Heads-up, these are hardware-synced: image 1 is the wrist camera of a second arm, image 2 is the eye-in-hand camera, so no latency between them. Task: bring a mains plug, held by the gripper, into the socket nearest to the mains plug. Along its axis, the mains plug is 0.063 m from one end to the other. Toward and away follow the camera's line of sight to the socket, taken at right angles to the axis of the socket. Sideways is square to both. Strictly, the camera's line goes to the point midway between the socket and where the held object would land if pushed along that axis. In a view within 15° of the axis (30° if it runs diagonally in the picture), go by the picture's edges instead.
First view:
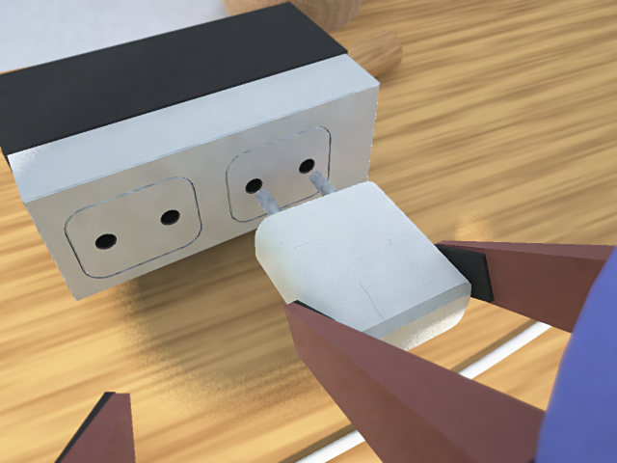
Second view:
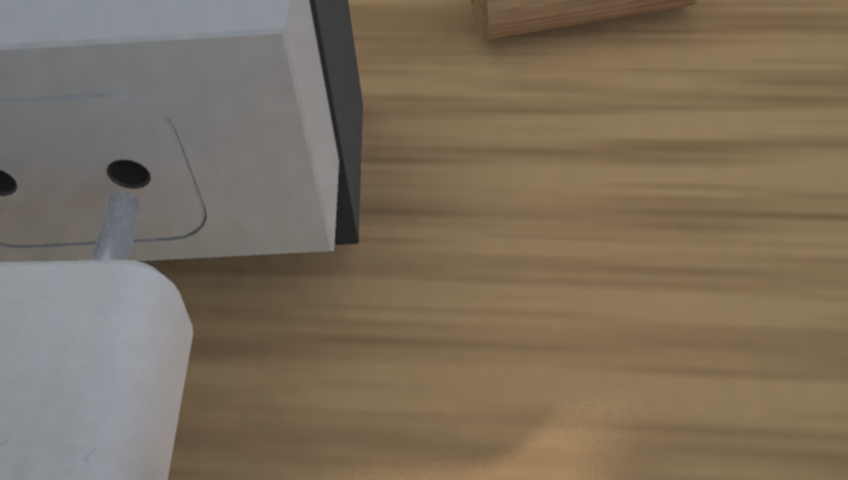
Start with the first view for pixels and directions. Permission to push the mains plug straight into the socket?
No. Twist the mains plug 3° anticlockwise, as seen from its back end. Then guide it straight in.
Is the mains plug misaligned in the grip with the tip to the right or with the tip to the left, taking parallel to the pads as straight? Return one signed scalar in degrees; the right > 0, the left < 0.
-1
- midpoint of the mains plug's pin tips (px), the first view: [288, 184]
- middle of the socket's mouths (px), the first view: [280, 176]
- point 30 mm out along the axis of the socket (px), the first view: [330, 238]
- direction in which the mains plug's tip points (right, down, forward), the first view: [-0.50, -0.65, 0.57]
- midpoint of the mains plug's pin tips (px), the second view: [55, 202]
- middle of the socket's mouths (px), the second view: [61, 178]
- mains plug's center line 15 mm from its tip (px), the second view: [25, 291]
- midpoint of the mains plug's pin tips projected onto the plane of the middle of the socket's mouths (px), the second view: [63, 178]
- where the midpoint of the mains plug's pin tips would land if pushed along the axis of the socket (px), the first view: [281, 176]
